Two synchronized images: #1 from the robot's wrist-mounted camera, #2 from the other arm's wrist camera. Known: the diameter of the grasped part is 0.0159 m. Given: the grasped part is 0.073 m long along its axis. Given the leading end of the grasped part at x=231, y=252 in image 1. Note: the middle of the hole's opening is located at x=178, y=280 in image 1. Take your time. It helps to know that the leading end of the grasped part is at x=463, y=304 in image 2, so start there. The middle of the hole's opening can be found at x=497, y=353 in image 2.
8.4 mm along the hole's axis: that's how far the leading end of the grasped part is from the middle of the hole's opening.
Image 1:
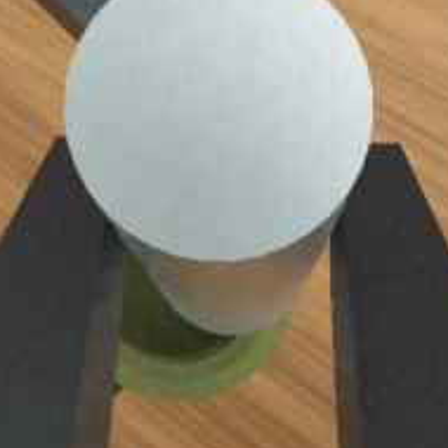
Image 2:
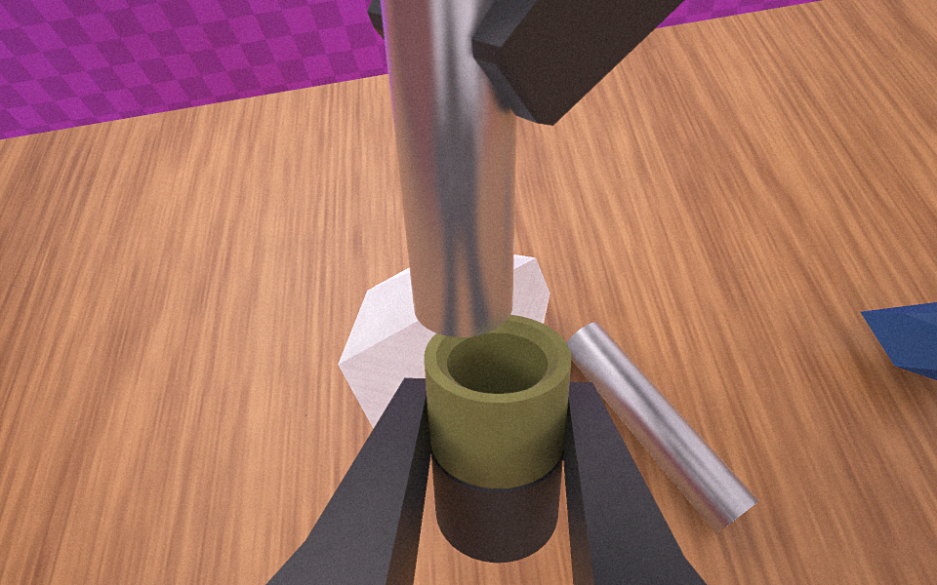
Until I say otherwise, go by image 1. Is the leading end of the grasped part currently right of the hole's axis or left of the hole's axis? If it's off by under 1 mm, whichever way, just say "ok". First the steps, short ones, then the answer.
Tip at x=231, y=252, hole at x=178, y=280
Gap along the axis ≈ 8.4 mm
Pushed straight in, it lands at x=226, y=254
Its miss has a component of 48.2 px right
Scale that way ≈ 9.46 px/mm
Offset = 48.2 / 9.46 = 5.1 mm
So: right
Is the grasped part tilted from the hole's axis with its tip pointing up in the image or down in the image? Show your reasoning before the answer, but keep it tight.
Tip at x=231, y=252
50 mm back along its center line: x=224, y=173
If it were straight, that would be at x=281, y=231
The difference has a component of 58.0 px up in the image
At about 15.33 px/mm, that's 58.0 / 15.33 = 3.8 mm
Its rear end leans asin(3.8 / 50) = 4° that way, so its tip points down in the image
So: down
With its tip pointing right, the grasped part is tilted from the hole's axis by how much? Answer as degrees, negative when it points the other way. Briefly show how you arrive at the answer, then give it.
Tip at x=231, y=252
50 mm back along its center line: x=224, y=173
If it were straight, that would be at x=281, y=231
The difference has a component of 56.2 px left
At about 15.02 px/mm, that's 56.2 / 15.02 = 3.7 mm
Its rear end leans asin(3.7 / 50) = 4° that way, so its tip points right
So: 4
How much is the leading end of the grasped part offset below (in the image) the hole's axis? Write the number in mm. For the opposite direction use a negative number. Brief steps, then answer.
Tip at x=231, y=252, hole at x=178, y=280
Gap along the axis ≈ 8.4 mm
Pushed straight in, it lands at x=226, y=254
Its miss has a component of 26.1 px up in the image
Scale that way ≈ 9.77 px/mm
Offset = 26.1 / 9.77 = 2.7 mm
So: -2.7
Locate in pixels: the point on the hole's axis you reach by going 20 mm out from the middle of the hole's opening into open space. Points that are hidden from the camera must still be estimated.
x=185, y=278
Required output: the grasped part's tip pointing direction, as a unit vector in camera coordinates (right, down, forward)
[0.07, 0.34, 0.94]
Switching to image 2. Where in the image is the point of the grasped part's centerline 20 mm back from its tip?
x=458, y=192
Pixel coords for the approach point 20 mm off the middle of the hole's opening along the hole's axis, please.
x=497, y=244
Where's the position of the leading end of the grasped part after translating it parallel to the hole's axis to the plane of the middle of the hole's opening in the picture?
x=464, y=346
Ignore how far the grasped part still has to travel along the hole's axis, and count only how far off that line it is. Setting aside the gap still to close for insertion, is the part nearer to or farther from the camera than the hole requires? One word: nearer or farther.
farther
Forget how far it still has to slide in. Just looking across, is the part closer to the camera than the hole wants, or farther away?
farther away
